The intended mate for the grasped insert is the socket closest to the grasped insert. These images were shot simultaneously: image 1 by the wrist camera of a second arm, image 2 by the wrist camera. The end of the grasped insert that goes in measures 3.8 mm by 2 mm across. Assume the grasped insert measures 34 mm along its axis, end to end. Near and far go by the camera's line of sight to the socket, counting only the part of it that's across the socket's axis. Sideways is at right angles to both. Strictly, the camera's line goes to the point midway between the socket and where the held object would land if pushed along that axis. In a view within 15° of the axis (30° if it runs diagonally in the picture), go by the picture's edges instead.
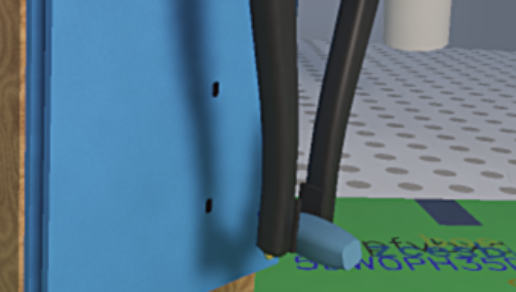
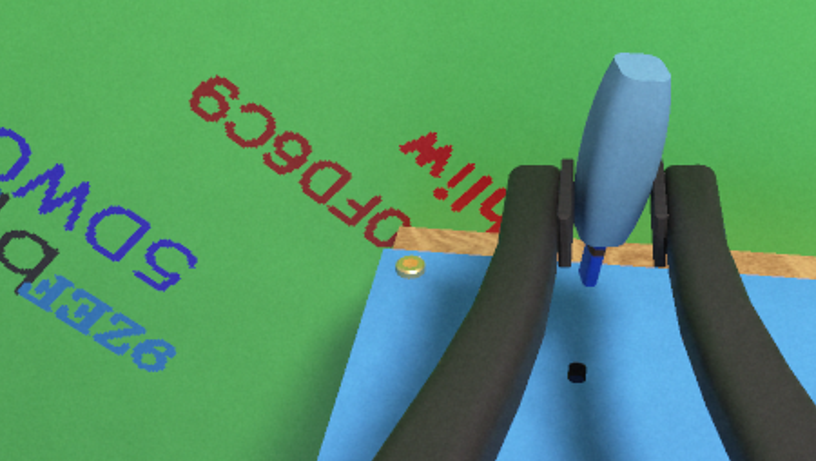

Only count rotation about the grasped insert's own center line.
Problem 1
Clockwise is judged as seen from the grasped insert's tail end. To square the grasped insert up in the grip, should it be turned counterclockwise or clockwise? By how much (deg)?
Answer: 15.5 degrees clockwise
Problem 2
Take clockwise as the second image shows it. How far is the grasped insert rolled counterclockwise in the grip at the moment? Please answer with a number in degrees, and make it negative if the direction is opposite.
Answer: +15.5
